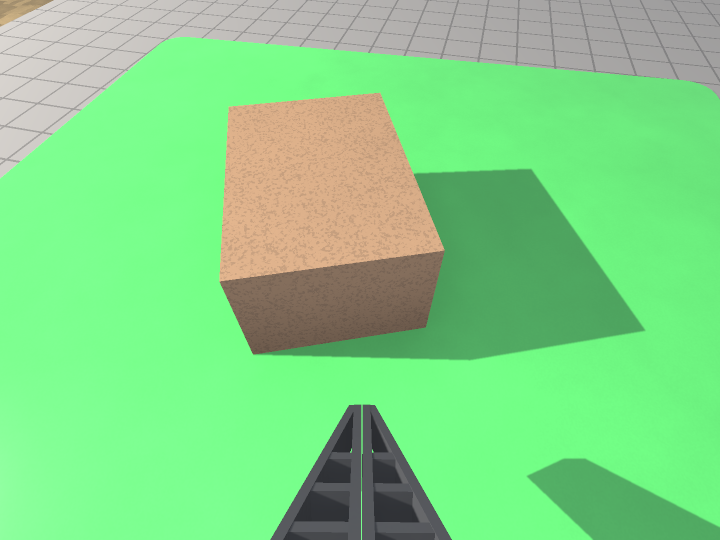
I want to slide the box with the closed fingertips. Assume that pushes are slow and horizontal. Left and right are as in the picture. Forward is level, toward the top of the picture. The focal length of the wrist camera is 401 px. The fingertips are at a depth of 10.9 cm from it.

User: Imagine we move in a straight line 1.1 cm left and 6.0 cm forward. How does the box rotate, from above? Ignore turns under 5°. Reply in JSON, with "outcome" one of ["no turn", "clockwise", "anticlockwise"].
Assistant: {"outcome": "no turn"}
